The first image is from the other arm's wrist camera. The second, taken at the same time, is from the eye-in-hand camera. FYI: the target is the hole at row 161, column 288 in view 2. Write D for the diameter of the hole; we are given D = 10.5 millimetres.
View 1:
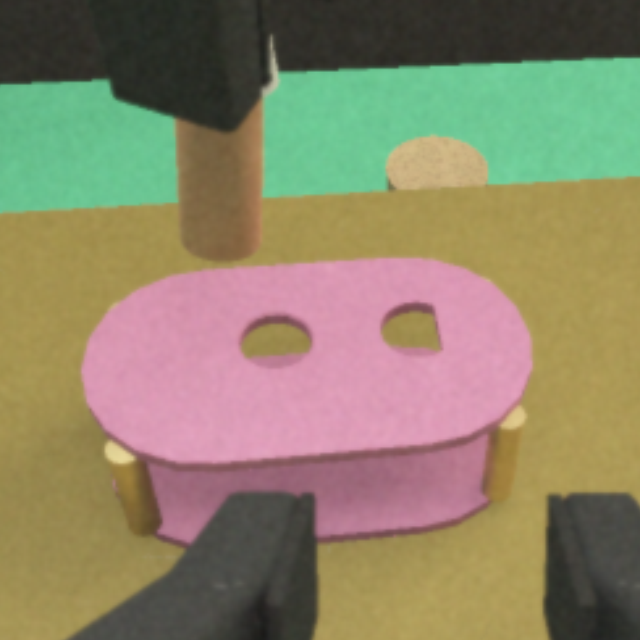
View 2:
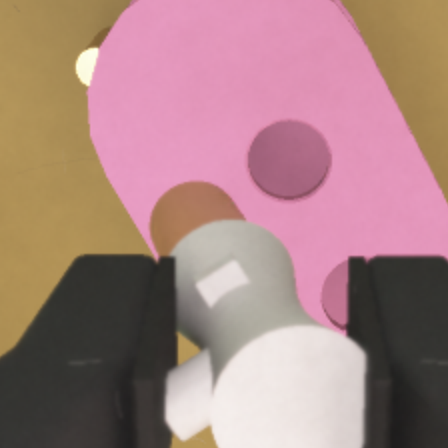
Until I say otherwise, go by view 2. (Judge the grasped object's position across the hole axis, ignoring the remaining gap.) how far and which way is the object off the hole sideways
11 mm left
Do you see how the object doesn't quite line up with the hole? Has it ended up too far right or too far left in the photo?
It's ended up too far left.
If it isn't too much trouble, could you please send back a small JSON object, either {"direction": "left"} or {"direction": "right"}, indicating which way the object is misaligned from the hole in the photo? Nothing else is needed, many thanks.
{"direction": "left"}
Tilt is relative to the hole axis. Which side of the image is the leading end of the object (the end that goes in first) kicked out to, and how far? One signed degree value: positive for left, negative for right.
12°
